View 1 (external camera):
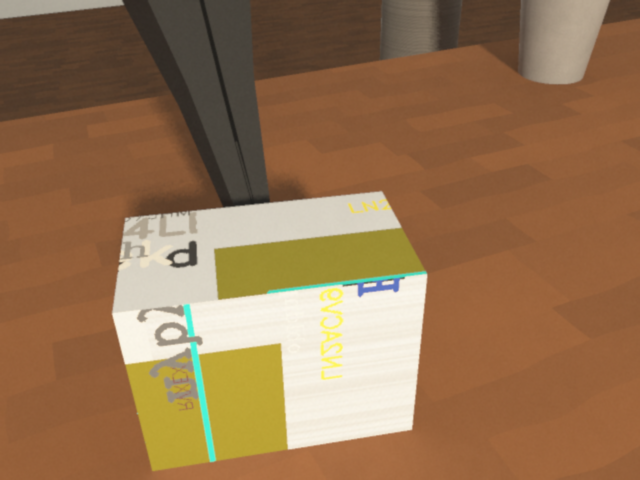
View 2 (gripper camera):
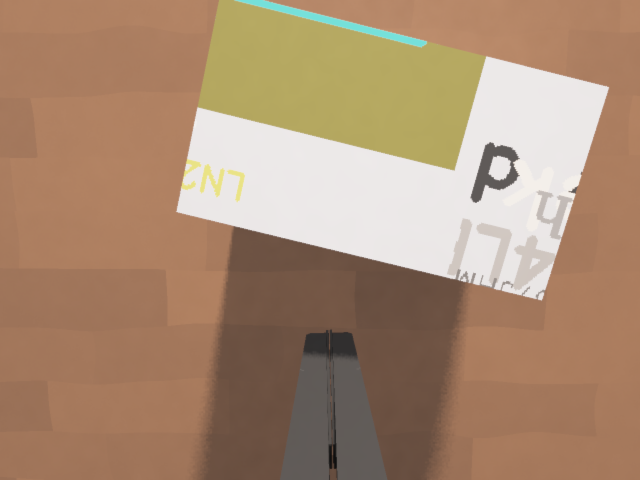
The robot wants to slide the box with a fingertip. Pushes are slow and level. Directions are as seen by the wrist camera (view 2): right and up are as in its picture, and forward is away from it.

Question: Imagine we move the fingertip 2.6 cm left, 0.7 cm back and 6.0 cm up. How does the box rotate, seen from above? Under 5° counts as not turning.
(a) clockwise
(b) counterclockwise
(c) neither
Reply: a

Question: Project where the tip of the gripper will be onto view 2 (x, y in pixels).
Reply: (239, 141)

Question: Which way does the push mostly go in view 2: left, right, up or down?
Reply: up
